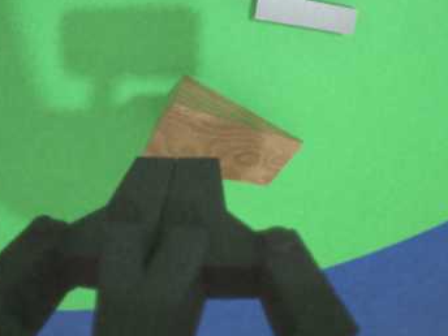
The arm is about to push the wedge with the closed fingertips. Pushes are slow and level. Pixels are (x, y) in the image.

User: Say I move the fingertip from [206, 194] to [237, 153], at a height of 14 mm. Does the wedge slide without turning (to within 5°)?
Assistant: No
